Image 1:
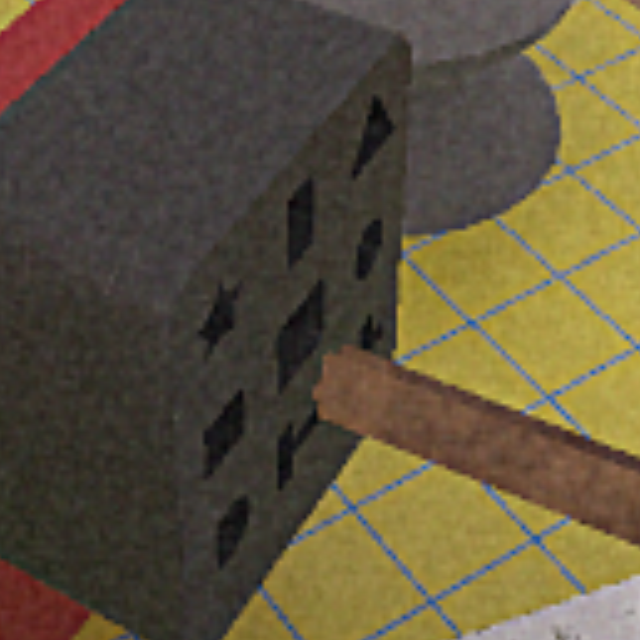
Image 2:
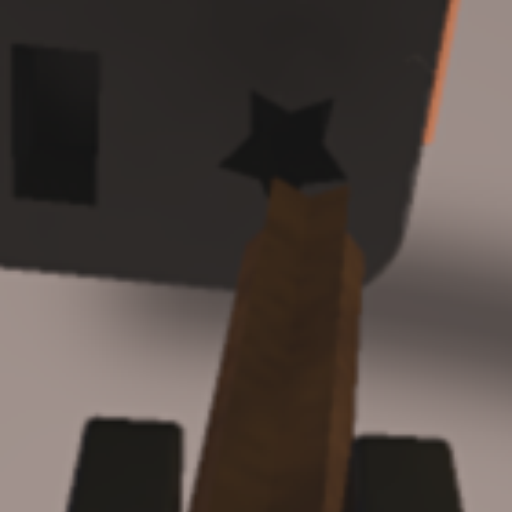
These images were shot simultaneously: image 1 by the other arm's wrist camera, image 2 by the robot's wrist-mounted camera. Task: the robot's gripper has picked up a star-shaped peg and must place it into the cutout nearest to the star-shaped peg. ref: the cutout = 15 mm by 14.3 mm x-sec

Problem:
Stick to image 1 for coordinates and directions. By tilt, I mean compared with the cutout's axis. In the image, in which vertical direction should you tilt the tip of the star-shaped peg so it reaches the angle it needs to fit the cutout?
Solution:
Up
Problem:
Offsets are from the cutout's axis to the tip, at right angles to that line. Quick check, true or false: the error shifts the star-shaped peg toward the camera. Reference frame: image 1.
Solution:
True
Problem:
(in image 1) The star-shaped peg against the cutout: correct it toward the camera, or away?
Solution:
away
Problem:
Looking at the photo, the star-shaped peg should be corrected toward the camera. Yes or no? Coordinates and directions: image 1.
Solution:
No
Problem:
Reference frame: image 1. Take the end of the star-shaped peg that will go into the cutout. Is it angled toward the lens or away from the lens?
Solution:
Toward the lens
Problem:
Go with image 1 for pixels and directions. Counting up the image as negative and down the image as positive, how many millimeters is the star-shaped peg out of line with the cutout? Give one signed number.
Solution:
+1.7 mm
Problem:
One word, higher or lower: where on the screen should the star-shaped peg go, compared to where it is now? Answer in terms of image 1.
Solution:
higher
